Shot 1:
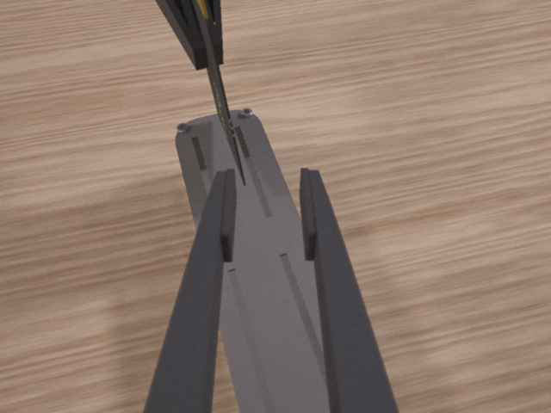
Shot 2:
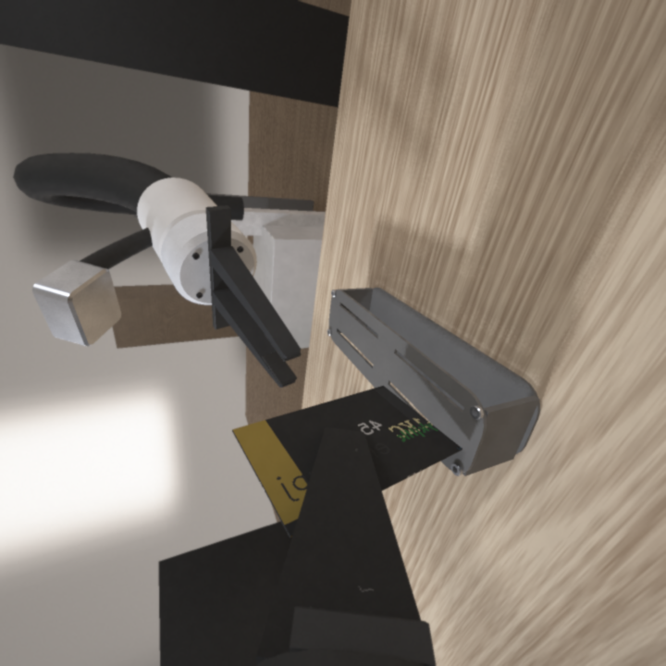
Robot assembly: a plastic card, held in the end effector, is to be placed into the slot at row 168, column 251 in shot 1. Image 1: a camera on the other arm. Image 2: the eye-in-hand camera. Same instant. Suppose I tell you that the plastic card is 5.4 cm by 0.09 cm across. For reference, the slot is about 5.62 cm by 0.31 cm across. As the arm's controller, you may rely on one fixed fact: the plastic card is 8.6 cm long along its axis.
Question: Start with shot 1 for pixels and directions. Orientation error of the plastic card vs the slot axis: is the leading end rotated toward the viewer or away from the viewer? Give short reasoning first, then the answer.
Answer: Leading end at [230, 147]
50 mm back along its center line: [206, 45]
If it were straight, that would be at [214, 55]
The difference has a component of 13.0 px away from the viewer
At about 1.71 px/mm, that's 13.0 / 1.71 = 7.6 mm
Its tail end leans asin(7.6 / 50) = 9° that way, so its leading end points toward the viewer
So: Toward
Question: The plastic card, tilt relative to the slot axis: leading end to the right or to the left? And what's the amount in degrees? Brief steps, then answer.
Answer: Leading end at [230, 147]
50 mm back along its center line: [206, 45]
If it were straight, that would be at [214, 55]
The difference has a component of 7.5 px to the left
At about 2.74 px/mm, that's 7.5 / 2.74 = 2.7 mm
Its tail end leans asin(2.7 / 50) = 3° that way, so its leading end points to the right
So: Right, 3°
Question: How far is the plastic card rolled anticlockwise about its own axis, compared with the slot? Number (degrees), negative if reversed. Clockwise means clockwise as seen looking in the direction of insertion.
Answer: 0
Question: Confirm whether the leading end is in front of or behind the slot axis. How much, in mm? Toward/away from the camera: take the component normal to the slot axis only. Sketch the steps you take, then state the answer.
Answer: Shot 1: leading end at [230, 147], slot at [251, 168]
Shot 2: leading end at [418, 414], slot at [416, 410]
Let g be the gap along the axis, d the offset away from shot 1's camera, and s the offset to the right in shot 1
s ≈ -8.3 mm
In shot 1 it looks 10.9 mm out along the axis: 0.62 g + 0.78 d + 0.03 s = 10.9
In shot 2 it looks -0.8 mm out along the axis: 0.82 g - 0.34 d + 0.46 s = -0.8
Solving: g = 7.2 mm, d = 8.6 mm
So: Behind, 8.6 mm
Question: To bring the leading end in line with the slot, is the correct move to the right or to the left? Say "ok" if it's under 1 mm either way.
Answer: Right
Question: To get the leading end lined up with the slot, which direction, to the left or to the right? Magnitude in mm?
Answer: Right, 8.3 mm
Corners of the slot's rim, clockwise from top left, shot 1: [233, 127], [239, 126], [272, 216], [266, 218]
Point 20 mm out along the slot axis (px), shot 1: [248, 139]
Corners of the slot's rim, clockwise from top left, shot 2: [388, 380], [452, 444], [450, 449], [387, 384]
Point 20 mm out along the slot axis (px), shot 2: [384, 417]
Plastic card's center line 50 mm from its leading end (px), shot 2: [336, 445]
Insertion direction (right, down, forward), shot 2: [0.91, -0.10, 0.41]
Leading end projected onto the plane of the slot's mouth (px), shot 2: [430, 411]
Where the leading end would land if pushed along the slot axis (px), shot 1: [232, 157]
